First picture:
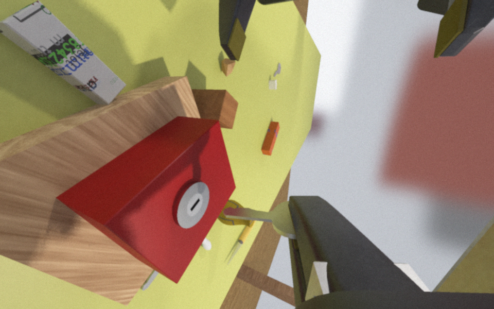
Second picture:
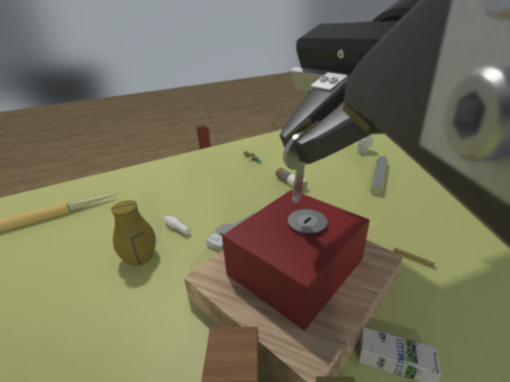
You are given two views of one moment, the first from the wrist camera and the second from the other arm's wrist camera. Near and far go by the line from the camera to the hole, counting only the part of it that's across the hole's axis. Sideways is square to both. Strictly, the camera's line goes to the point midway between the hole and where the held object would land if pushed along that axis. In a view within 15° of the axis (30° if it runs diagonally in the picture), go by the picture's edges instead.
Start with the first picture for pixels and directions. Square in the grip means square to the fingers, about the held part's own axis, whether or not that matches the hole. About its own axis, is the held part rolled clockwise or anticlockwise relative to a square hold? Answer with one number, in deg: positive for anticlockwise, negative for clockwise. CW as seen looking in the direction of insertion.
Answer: -1
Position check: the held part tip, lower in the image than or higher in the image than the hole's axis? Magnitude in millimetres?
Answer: 1.9 mm higher
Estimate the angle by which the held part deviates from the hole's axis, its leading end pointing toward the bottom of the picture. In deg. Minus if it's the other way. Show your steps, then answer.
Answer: Leading end at (224, 211)
30 mm back along its center line: (272, 215)
If it were straight, that would be at (271, 227)
The difference has a component of 11.6 px toward the top of the picture
At about 1.94 px/mm, that's 11.6 / 1.94 = 6.0 mm
Its rear end leans asin(6.0 / 30) = 12° that way, so its leading end points toward the bottom of the picture
Answer: 12
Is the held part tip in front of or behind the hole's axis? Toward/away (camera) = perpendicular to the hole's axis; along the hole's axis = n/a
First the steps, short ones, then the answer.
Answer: The first picture: leading end at (224, 211), hole at (195, 204)
The second picture: leading end at (296, 201), hole at (307, 220)
Let g be the gap along the axis, d the offset away from the first picture's camera, and s the offset downward in the first picture
s ≈ -1.9 mm
In the first picture it looks 17.8 mm out along the axis: 0.82 g + 0.57 d + 0.01 s = 17.8
In the second picture it looks -8.4 mm across the axis (right is positive): -0.99 d + 0.11 s = -8.4
Solving: g = 16.0 mm, d = 8.3 mm
Answer: behind
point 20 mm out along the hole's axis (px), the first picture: (223, 214)
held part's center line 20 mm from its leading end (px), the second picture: (297, 179)
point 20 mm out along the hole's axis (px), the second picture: (308, 196)
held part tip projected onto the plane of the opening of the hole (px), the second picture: (295, 220)
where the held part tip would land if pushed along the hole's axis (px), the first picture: (203, 204)
